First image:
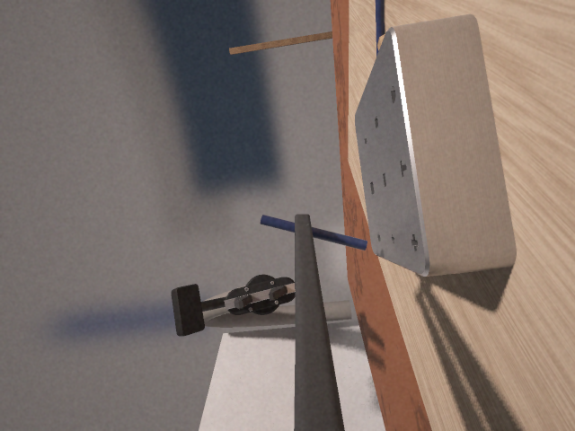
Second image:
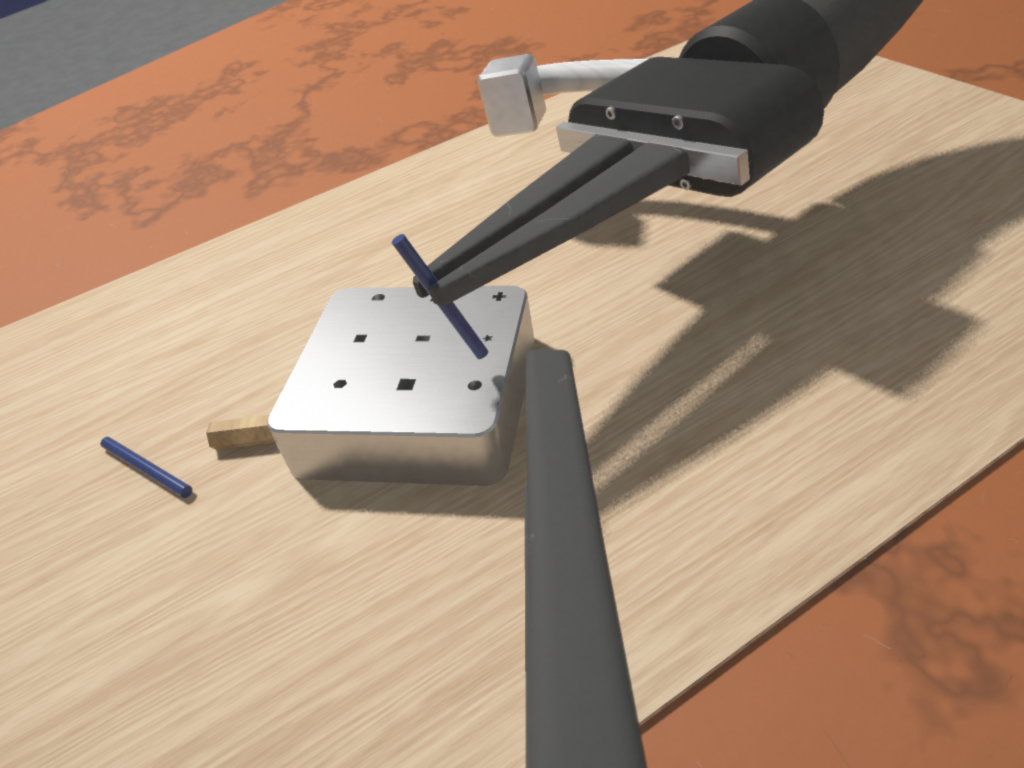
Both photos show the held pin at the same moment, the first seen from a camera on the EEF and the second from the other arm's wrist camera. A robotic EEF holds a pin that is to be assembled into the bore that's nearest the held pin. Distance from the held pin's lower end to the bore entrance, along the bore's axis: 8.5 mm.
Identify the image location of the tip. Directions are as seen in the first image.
(365, 245)
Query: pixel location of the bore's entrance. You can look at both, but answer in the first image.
(379, 237)
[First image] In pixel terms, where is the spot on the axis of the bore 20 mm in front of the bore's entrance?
(340, 241)
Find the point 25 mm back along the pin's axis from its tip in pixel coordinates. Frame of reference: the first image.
(316, 233)
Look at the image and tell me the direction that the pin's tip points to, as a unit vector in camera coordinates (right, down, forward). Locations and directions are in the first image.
[0.96, 0.24, -0.12]
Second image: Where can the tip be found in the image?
(482, 354)
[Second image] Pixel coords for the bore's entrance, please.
(474, 385)
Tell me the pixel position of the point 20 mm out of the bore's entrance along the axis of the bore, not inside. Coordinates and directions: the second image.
(464, 343)
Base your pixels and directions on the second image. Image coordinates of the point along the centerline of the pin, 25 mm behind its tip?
(445, 304)
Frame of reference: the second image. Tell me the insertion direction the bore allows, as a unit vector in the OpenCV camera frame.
[0.14, 0.72, 0.68]
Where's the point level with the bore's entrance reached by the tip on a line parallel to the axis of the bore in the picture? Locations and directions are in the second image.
(486, 371)
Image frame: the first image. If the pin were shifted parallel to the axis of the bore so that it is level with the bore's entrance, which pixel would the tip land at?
(383, 243)
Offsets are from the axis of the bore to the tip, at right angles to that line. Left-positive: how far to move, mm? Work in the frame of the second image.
5.2 mm
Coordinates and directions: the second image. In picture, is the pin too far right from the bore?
Yes
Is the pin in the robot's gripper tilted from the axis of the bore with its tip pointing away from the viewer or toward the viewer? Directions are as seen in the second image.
Toward
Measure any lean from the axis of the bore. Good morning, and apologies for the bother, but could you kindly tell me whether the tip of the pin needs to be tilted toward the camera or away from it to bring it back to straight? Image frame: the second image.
Away
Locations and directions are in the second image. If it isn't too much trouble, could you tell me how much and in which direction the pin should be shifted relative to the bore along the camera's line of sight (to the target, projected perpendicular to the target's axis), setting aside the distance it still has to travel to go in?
6.0 mm toward the camera
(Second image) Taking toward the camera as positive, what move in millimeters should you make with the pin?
6.0 mm
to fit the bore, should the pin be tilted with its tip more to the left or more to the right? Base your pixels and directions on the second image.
left
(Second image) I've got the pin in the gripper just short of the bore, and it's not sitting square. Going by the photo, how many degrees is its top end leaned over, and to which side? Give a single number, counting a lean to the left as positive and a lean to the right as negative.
20°
